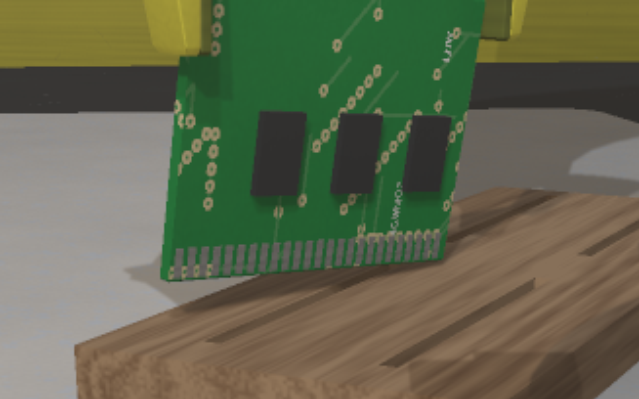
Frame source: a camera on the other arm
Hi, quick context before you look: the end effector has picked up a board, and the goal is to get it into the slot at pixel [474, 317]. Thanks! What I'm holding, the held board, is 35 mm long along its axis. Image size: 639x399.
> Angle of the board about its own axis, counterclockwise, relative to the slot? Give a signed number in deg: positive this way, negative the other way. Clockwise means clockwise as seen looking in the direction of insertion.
-17
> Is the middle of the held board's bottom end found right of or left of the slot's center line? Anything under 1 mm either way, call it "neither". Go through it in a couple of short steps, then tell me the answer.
Leading end at (314, 269), slot at (474, 317)
Gap along the axis ≈ 3.1 mm
Pushed straight in, it lands at (314, 292)
Its miss has a component of 161.1 px left
Scale that way ≈ 7.85 px/mm
Offset = 161.1 / 7.85 = 20.5 mm
Answer: Left
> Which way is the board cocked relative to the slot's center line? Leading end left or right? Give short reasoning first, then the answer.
Leading end at (314, 269)
30 mm back along its center line: (346, 25)
If it were straight, that would be at (314, 22)
The difference has a component of 32.1 px right
At about 8.18 px/mm, that's 32.1 / 8.18 = 3.9 mm
Its tail end leans asin(3.9 / 30) = 7° that way, so its leading end points left
Answer: Left
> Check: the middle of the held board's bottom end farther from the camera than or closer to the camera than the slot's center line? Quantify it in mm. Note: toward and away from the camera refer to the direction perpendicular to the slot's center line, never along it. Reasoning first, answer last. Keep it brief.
Leading end at (314, 269), slot at (474, 317)
Gap along the axis ≈ 3.1 mm
Pushed straight in, it lands at (314, 292)
Its miss has a component of 21.5 px farther from the camera
Scale that way ≈ 1.77 px/mm
Offset = 21.5 / 1.77 = 12.1 mm
Answer: 12.1 mm farther
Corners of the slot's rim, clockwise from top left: (378, 365), (535, 277), (551, 279), (398, 367)
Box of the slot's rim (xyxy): [378, 277, 551, 367]
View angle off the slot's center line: 77°
